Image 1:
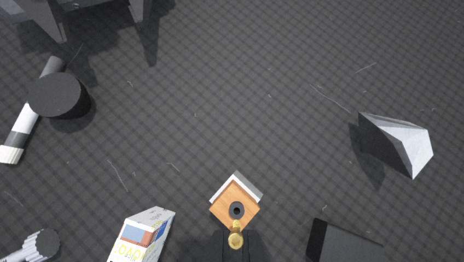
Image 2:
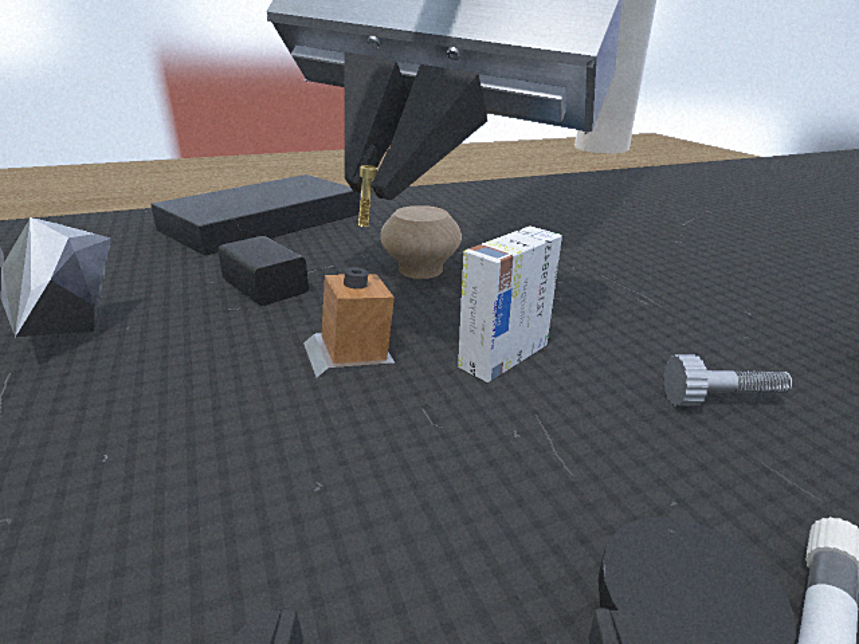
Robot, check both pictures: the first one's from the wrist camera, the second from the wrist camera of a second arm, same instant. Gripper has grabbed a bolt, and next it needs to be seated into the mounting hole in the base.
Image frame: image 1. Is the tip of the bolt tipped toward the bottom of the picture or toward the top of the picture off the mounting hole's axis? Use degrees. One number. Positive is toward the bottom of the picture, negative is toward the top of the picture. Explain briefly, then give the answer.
Tip at (236, 223)
20 mm back along its center line: (235, 239)
If it were straight, that would be at (236, 239)
The difference has a component of 0.1 px toward the bottom of the picture
At about 2.63 px/mm, that's 0.1 / 2.63 = 0.0 mm
Its rear end leans asin(0.0 / 20) = 0° that way
=> 0
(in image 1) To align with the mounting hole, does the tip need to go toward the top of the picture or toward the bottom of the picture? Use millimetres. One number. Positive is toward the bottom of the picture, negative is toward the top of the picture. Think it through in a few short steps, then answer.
Tip at (236, 223), mounting hole at (236, 211)
Gap along the axis ≈ 19.2 mm
Pushed straight in, it lands at (236, 213)
Its miss has a component of 2.4 px toward the bottom of the picture
Scale that way ≈ 1.72 px/mm
Offset = 2.4 / 1.72 = 1.4 mm
=> -1.4
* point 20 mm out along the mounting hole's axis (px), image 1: (237, 221)
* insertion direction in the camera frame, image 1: [0.01, 0.17, 0.99]
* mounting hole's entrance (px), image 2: (356, 271)
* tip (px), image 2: (363, 225)
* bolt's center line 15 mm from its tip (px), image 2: (366, 186)
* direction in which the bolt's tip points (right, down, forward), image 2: [-0.15, 0.89, 0.43]
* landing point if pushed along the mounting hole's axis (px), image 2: (359, 271)
